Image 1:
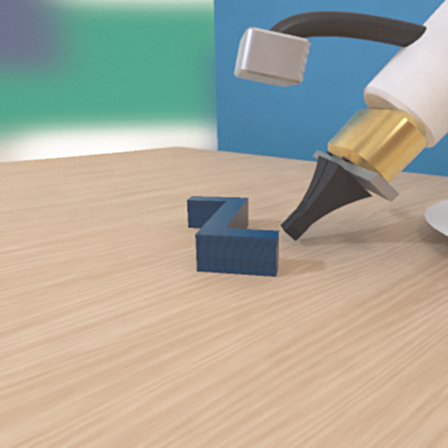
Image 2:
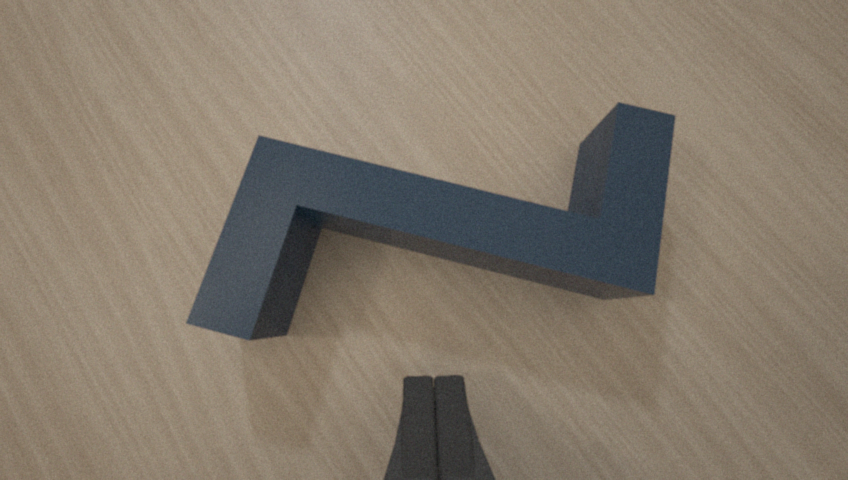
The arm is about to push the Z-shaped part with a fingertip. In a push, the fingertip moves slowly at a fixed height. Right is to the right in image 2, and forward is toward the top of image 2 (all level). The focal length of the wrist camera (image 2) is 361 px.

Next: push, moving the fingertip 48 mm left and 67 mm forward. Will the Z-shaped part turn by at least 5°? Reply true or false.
true
